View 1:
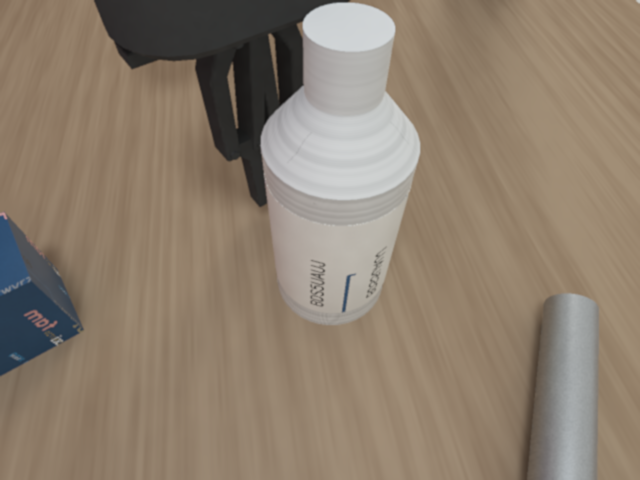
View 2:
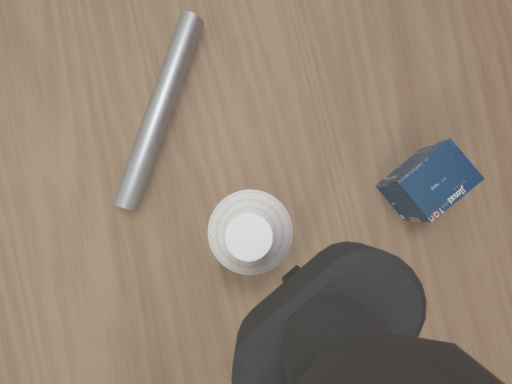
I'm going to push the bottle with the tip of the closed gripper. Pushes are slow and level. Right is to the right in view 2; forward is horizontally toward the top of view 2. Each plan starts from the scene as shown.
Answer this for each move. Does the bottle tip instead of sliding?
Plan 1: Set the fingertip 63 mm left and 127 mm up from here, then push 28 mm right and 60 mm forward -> Yes
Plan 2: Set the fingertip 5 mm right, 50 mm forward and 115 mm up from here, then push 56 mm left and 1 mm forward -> Yes
